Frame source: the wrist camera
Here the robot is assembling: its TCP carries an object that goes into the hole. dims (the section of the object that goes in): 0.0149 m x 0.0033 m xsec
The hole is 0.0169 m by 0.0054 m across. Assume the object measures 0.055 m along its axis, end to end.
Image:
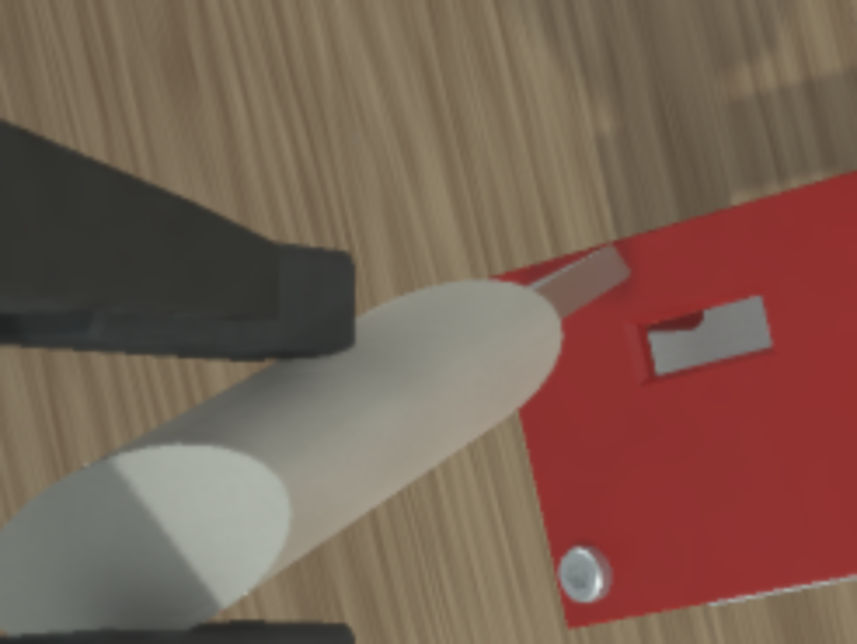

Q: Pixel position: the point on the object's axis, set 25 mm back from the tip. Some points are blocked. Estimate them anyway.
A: (402,387)

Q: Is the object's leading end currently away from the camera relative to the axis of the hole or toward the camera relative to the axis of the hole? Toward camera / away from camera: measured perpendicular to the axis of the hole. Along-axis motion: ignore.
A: toward

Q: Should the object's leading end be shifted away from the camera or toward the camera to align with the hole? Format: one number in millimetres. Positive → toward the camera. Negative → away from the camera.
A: -0.9

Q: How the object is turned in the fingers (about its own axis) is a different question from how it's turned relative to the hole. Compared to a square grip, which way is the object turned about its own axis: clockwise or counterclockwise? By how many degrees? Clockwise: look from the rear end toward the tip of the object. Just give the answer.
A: counterclockwise, 21.7°

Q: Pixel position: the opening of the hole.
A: (697,336)

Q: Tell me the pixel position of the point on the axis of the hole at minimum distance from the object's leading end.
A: (572,345)

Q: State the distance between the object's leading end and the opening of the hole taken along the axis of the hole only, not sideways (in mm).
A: 16.2 mm

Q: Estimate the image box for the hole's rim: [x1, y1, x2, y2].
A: [630, 293, 766, 377]

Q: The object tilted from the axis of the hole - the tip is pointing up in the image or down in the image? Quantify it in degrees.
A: up, 19.3°

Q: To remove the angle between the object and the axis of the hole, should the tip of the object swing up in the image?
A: no

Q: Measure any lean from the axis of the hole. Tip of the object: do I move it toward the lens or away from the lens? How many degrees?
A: Toward the lens, 10.3°

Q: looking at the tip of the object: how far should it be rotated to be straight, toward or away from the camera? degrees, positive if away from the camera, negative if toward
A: -10.3°

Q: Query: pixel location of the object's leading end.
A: (573,282)

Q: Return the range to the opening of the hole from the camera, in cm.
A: 21.9 cm

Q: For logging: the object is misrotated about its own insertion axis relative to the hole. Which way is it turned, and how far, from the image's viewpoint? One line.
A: counterclockwise 9.0 degrees

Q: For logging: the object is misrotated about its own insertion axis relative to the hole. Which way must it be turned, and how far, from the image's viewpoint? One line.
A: clockwise 9.0 degrees

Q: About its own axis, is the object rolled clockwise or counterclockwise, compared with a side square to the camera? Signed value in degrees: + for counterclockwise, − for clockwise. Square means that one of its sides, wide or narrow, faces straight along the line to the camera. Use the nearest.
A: -3.4

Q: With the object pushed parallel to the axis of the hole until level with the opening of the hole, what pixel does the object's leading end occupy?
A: (698,278)

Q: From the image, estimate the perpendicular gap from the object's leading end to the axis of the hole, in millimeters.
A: 6.0 mm
